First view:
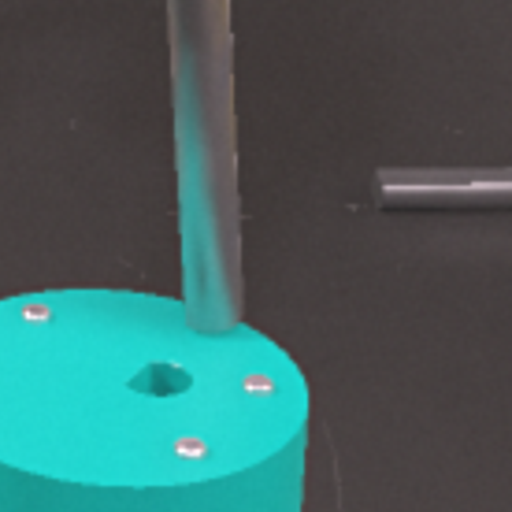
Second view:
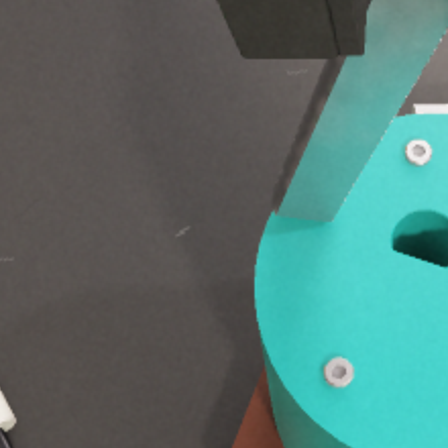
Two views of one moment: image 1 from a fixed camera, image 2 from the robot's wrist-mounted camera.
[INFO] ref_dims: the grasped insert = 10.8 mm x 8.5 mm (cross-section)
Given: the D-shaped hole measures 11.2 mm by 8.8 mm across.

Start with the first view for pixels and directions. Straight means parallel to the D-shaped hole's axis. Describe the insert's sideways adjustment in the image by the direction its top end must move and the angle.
Right, 5°

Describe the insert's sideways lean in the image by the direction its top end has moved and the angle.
Left, 5°

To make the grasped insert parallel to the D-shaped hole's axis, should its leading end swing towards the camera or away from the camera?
towards

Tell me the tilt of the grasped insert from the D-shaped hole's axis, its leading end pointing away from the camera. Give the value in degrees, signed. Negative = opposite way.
10

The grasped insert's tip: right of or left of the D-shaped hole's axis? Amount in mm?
right, 8.0 mm

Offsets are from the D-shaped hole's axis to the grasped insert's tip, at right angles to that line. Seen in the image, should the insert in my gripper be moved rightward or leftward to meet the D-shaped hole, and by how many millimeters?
Leftward, 8.0 mm

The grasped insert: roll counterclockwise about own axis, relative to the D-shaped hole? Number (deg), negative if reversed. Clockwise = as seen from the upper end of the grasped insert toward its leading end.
16

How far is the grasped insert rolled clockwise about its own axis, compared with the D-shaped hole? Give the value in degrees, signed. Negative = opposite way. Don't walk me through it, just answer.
-16

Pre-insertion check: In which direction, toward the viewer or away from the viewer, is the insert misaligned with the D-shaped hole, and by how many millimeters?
Away from the viewer, 18.8 mm

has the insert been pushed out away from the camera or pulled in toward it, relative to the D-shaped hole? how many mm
pushed out away from the camera, 18.8 mm
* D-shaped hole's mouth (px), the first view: (156, 377)
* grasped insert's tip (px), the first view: (210, 313)
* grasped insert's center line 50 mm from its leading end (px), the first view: (196, 58)
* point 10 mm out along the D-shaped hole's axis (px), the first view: (158, 322)
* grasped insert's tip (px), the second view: (304, 201)
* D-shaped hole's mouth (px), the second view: (425, 241)
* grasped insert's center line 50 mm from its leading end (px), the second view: (373, 64)
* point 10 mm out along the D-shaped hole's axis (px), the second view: (431, 217)
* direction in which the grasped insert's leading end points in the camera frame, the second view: [-0.31, 0.31, 0.90]
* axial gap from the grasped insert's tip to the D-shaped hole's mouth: 2.2 mm
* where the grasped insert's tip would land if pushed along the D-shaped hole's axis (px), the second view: (305, 206)
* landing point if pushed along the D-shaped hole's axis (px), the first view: (209, 324)
